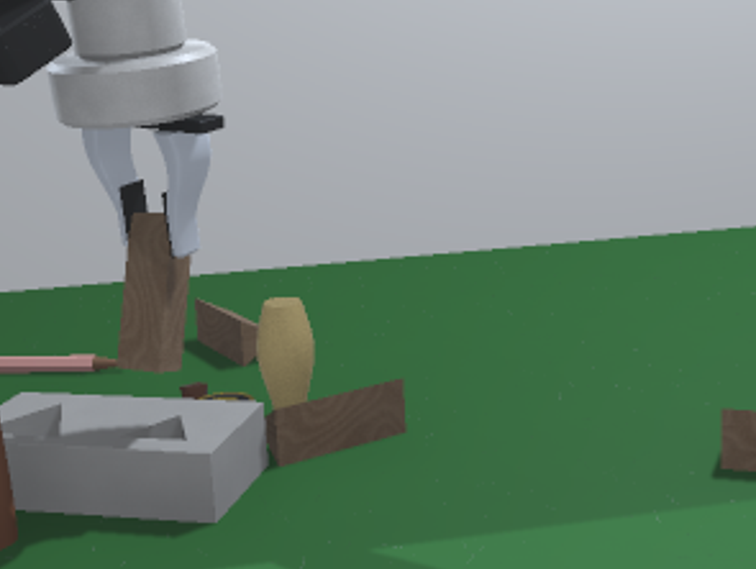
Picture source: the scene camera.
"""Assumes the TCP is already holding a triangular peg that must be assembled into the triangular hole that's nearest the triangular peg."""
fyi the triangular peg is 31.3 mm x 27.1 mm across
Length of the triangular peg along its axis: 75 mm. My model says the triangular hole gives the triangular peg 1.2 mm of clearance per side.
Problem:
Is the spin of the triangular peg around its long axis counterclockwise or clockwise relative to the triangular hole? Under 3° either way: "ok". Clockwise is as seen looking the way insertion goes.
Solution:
Clockwise
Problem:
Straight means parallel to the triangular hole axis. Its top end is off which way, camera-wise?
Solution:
Away from the camera.
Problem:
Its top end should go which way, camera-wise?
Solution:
Toward the camera.
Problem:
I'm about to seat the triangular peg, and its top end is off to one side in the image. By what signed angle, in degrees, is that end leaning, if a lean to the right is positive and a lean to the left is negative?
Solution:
10.3°
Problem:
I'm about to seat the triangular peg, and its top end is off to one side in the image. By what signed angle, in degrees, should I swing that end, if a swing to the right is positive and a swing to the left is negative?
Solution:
-10.3°
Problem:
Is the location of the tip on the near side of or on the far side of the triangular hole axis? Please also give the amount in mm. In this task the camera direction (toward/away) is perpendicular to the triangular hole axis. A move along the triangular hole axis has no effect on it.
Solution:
Unclear from this view: probably between 4.0 mm to the near side and 11.0 mm to the far side. I'd look again from closer, or from another side.
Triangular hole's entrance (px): (162,430)
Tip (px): (152,370)
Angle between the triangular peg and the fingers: 23.2°
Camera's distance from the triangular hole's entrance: 60.1 cm
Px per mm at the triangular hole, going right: 2.1
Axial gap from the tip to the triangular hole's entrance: 29.8 mm
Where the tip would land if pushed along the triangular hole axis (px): (157,428)
